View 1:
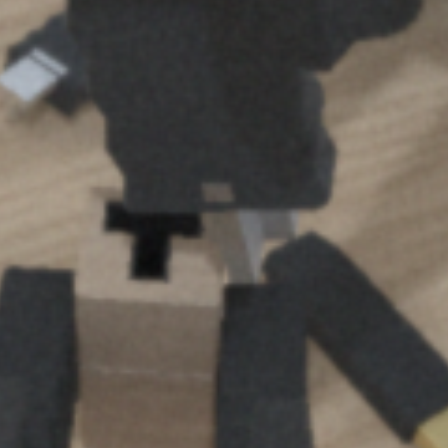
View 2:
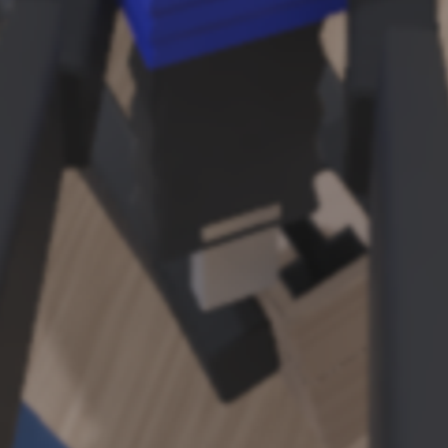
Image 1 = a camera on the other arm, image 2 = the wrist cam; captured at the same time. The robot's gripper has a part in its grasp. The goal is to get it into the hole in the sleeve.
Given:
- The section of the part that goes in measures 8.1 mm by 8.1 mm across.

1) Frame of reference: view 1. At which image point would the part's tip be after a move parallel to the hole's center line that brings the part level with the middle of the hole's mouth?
[249, 263]
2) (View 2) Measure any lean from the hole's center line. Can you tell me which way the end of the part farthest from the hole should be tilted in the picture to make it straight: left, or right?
Left
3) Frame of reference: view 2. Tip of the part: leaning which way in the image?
Left
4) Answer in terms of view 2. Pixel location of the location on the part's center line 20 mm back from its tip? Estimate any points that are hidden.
[226, 126]
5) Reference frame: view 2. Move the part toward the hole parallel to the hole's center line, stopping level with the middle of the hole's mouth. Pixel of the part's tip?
[228, 276]
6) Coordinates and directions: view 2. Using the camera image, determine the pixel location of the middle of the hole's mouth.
[309, 243]
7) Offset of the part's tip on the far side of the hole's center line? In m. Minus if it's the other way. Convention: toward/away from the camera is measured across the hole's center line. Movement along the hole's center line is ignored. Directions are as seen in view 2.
-0.0004
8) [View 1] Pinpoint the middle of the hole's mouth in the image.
[152, 240]
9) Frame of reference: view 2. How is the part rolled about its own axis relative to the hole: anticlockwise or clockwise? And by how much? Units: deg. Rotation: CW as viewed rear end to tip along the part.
6.3° clockwise
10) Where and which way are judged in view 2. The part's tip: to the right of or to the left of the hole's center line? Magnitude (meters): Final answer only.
0.0090 m left
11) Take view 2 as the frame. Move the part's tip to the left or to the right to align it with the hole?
right
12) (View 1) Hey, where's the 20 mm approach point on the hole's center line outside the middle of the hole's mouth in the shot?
[151, 80]
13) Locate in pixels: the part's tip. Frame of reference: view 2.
[224, 267]
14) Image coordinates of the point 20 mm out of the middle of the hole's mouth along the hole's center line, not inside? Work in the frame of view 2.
[270, 115]
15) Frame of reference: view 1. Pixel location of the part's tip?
[250, 251]
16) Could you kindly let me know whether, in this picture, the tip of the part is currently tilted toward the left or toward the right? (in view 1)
The tip is tilted toward the right.
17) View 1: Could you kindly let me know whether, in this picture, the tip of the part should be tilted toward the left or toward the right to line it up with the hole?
The tip should be tilted toward the left.
